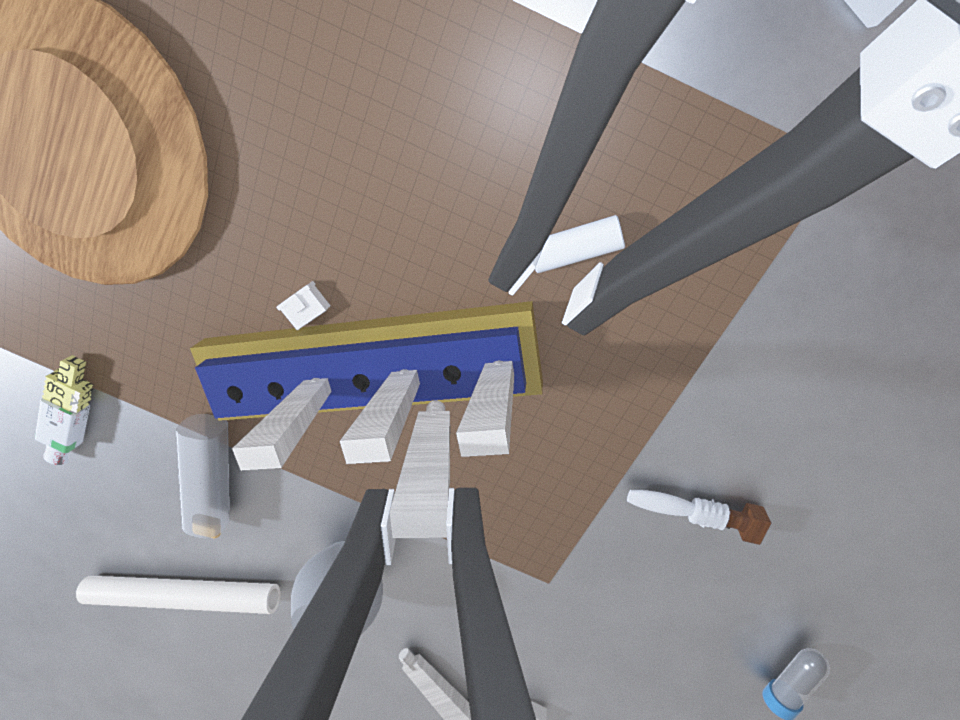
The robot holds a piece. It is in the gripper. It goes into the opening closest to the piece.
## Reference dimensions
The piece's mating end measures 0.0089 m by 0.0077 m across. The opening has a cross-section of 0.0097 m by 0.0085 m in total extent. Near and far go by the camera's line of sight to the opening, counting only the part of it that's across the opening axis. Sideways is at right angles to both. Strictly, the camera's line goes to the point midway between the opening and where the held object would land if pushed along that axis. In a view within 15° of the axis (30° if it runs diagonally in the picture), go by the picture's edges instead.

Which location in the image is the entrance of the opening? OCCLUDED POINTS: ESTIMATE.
x=451, y=373
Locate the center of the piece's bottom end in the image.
x=436, y=408
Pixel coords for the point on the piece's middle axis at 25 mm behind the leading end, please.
x=431, y=443
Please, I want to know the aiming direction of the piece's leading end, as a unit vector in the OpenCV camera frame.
[0.01, -0.43, 0.90]
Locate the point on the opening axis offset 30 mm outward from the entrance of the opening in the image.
x=438, y=406
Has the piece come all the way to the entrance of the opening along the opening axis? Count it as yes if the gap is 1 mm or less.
No
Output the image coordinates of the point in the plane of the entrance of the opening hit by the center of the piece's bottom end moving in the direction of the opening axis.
x=449, y=375
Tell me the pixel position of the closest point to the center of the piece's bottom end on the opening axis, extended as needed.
x=438, y=406
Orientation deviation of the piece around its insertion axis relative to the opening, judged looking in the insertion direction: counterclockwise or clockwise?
clockwise
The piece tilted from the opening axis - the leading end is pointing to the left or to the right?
Left
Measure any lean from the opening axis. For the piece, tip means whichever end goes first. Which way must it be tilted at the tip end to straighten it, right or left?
right
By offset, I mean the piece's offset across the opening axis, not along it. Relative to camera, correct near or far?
Near
